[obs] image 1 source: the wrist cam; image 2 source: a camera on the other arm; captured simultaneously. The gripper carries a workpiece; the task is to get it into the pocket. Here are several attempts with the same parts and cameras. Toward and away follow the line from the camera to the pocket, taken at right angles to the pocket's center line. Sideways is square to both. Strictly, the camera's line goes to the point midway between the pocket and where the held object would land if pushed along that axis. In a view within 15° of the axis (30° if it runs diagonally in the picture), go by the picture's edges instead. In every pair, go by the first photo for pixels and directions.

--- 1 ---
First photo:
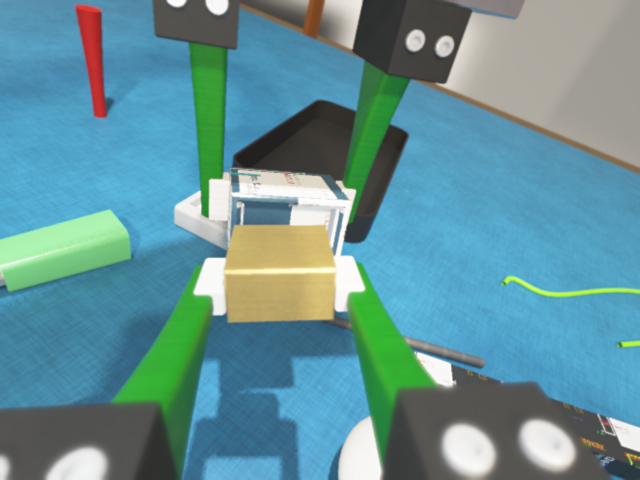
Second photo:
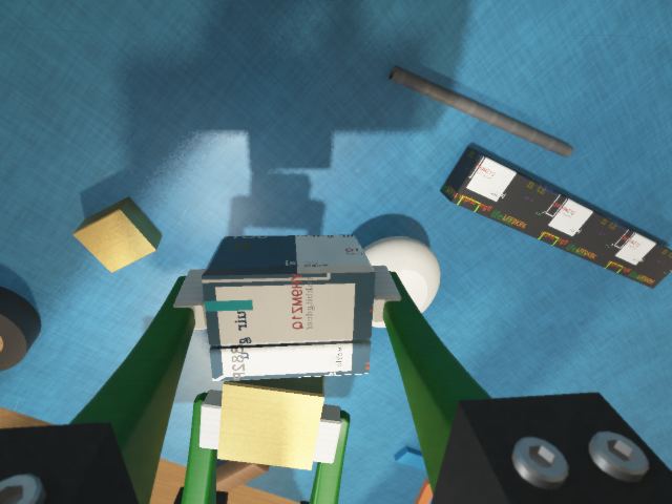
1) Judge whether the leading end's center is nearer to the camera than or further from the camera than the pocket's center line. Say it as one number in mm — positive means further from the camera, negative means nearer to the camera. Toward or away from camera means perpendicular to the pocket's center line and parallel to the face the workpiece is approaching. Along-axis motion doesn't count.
-1
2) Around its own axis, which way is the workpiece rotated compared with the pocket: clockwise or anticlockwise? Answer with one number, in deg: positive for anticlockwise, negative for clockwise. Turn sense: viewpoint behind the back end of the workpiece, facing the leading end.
6
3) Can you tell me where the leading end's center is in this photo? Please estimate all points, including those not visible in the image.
(280, 246)

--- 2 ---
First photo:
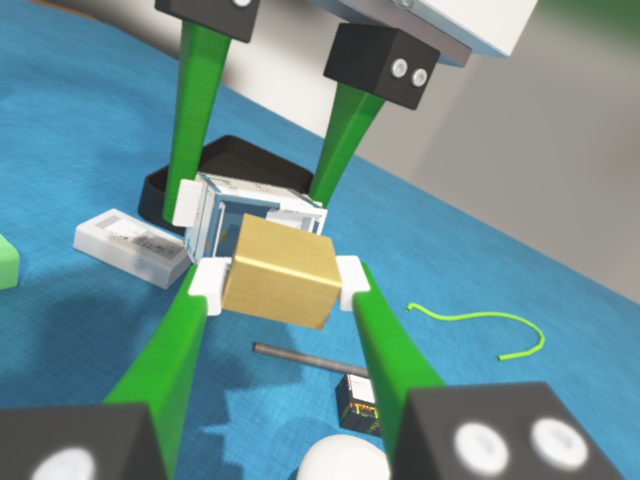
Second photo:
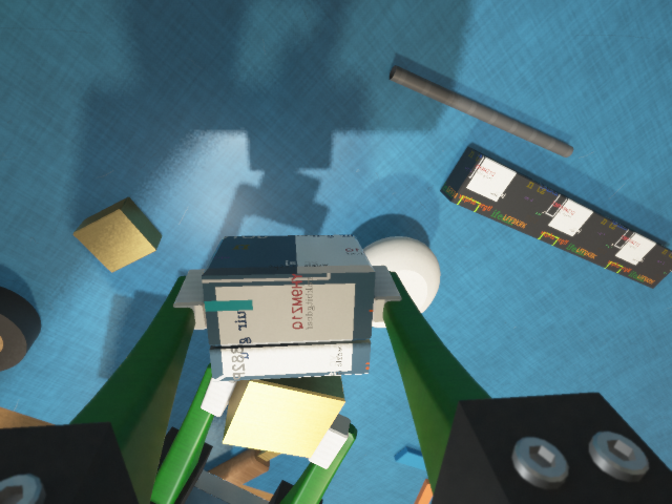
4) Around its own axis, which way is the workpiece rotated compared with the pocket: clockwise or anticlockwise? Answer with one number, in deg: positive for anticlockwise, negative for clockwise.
-2
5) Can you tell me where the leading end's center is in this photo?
(281, 246)

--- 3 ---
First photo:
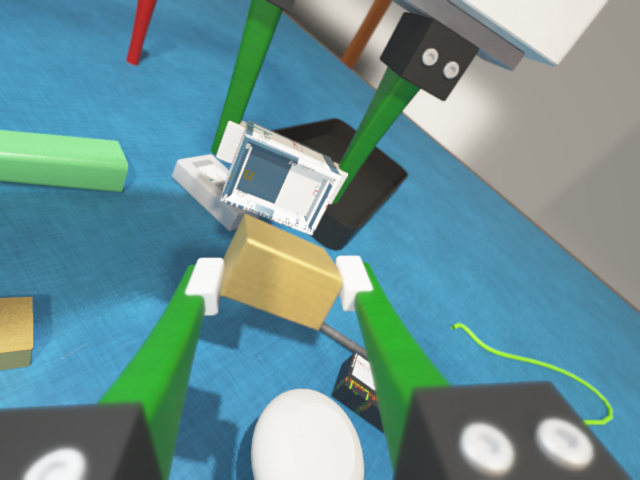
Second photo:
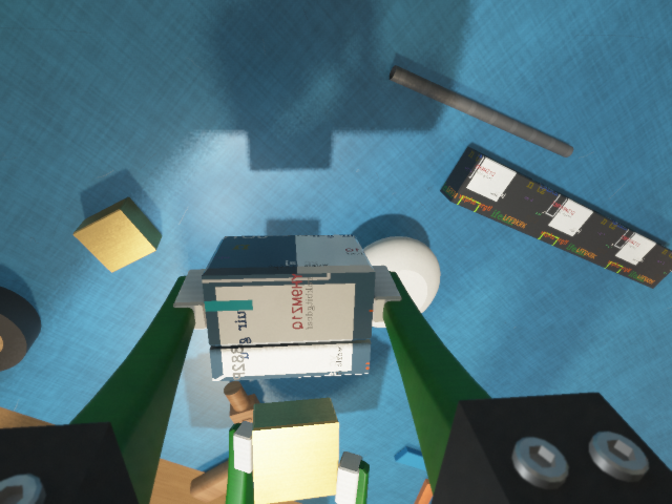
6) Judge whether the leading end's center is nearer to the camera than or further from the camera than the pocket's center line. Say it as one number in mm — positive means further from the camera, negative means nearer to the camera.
9
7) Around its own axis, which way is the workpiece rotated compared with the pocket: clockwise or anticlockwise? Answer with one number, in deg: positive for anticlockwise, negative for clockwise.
-4
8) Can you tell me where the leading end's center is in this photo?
(274, 252)

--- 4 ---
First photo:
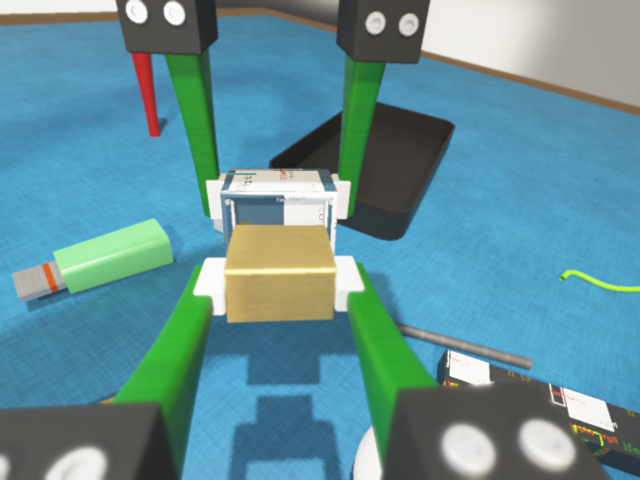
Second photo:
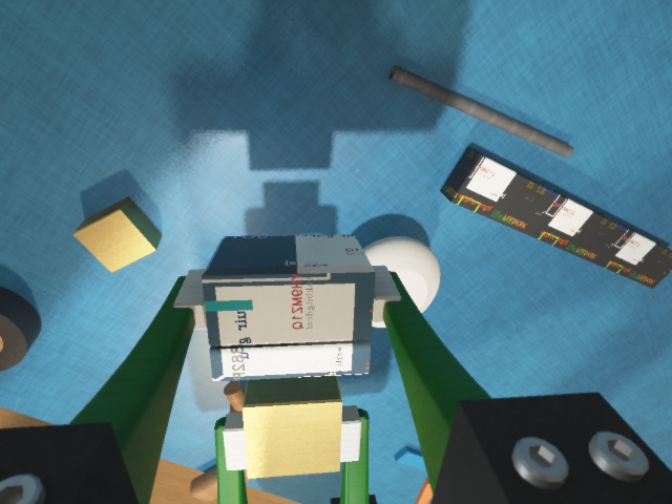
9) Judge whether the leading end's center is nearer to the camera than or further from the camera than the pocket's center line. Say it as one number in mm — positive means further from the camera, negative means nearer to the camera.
0
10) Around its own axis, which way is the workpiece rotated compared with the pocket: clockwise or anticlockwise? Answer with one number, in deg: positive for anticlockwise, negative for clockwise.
0
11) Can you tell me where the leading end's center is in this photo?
(280, 246)

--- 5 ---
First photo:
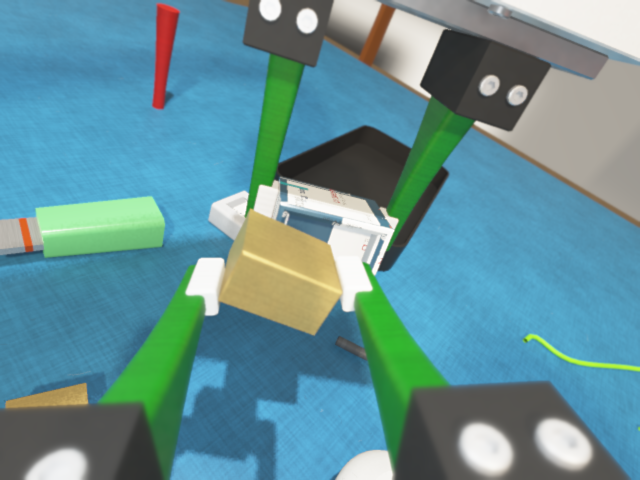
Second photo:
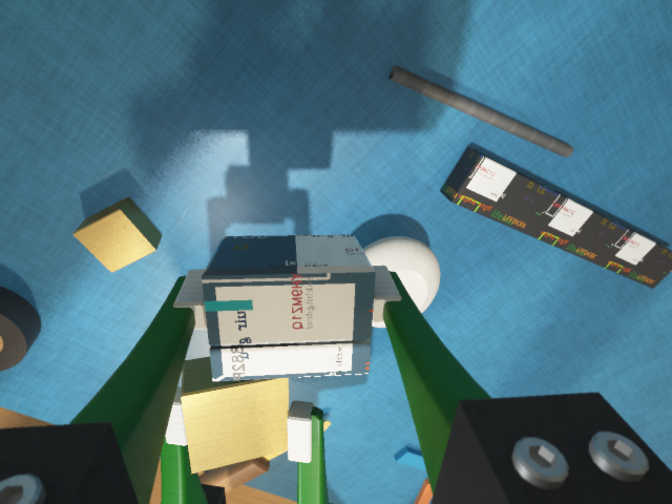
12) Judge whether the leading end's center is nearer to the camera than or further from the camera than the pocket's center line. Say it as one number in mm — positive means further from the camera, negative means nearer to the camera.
-7
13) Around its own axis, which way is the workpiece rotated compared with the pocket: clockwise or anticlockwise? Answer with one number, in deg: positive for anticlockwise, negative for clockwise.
-12
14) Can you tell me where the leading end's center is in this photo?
(280, 246)
